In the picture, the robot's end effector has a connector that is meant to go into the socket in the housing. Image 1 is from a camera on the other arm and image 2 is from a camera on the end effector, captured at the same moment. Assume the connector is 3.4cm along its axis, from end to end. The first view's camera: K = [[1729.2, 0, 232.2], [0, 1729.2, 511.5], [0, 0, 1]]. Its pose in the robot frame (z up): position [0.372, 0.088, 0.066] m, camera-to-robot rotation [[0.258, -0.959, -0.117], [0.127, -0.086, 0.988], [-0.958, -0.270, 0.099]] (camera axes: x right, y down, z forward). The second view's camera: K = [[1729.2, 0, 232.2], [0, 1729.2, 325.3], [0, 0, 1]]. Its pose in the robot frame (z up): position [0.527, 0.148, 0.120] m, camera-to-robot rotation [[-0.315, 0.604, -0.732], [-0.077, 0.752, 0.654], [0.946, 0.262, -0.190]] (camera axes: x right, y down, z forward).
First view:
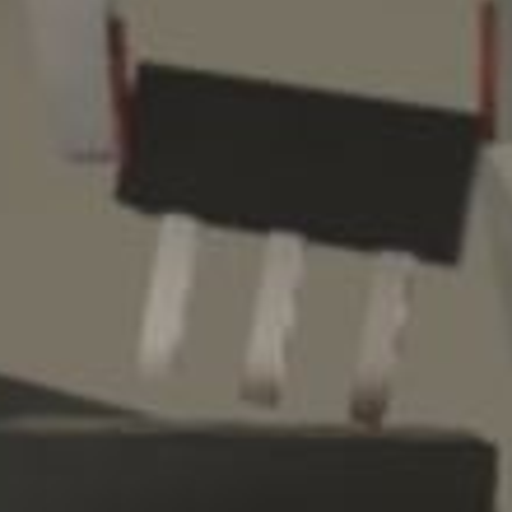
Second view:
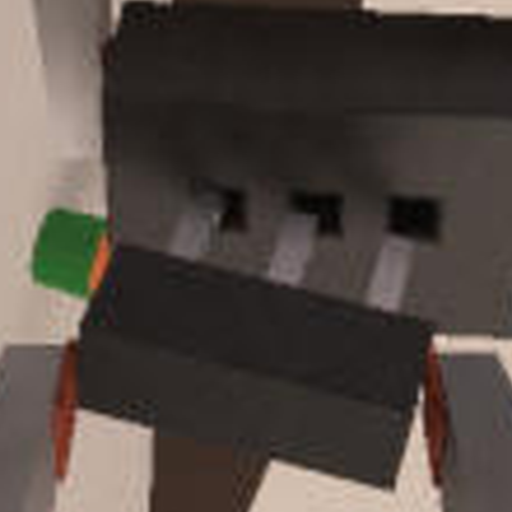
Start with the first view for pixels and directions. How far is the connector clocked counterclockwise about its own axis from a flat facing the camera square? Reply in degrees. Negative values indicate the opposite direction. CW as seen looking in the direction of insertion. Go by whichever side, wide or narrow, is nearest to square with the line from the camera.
-9
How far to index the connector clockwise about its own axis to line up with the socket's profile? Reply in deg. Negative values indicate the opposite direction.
-7
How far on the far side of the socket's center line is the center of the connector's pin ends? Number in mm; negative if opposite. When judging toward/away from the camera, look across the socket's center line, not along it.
-0.5
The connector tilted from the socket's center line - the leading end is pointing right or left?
Left
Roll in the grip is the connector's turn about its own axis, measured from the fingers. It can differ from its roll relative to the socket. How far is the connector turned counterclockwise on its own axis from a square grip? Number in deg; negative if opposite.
-7
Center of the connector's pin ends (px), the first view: (258, 403)
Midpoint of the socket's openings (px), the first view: (242, 428)
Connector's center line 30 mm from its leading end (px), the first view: (308, 131)
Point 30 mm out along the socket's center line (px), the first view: (249, 152)
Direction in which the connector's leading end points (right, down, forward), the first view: [-0.18, 0.98, 0.08]
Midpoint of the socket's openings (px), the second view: (317, 214)
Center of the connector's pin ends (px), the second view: (302, 224)
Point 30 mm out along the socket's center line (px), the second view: (305, 377)
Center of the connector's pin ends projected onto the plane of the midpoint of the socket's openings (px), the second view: (303, 211)
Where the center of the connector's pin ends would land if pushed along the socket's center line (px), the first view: (257, 429)
